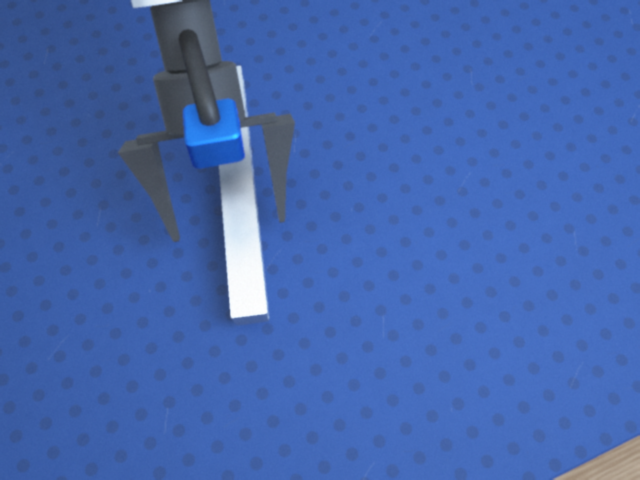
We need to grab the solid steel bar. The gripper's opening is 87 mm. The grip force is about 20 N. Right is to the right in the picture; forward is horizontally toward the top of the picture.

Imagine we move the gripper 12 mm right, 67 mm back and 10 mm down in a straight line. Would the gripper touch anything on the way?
No.
